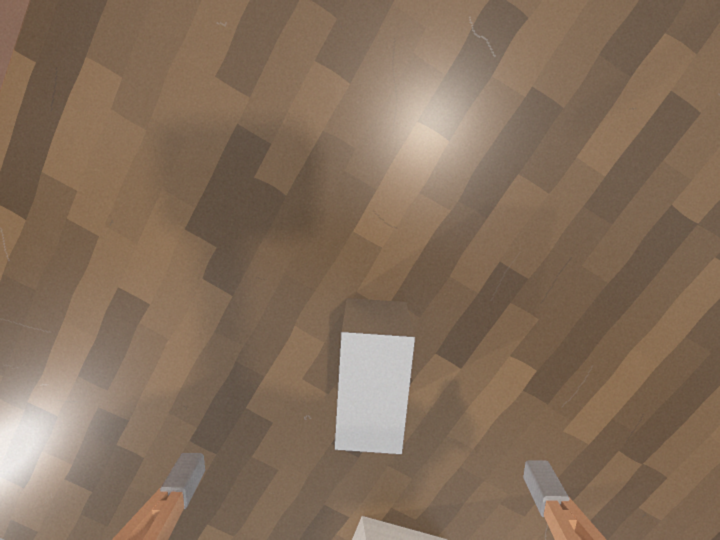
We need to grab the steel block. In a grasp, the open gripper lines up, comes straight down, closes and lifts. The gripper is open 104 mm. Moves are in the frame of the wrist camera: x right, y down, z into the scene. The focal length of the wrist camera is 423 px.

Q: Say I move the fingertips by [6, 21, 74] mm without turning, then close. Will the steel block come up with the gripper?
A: No

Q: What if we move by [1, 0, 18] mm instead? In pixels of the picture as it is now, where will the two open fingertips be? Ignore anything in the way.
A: [224, 439] and [506, 445]

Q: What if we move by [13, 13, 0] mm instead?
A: [245, 503] and [564, 510]
